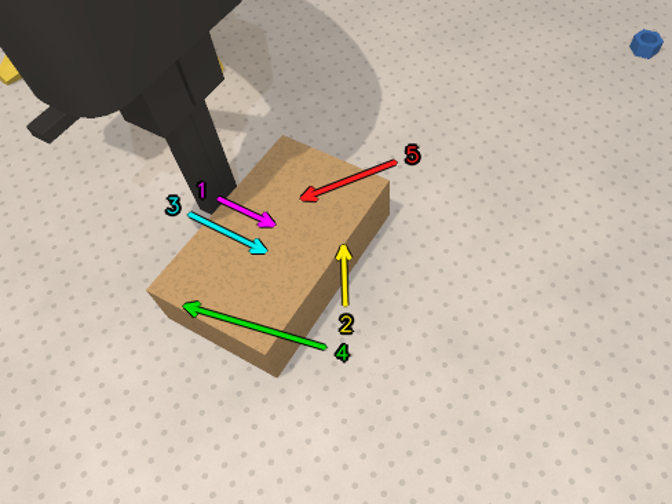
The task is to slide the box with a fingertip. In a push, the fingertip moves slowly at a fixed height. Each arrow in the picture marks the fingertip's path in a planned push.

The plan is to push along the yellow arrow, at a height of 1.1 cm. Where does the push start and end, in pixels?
From [345, 304] to [343, 246]

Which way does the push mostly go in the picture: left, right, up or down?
up

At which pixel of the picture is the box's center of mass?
[280, 248]

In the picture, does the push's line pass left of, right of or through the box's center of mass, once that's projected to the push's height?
Right of it

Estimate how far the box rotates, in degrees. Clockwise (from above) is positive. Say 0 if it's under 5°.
-12
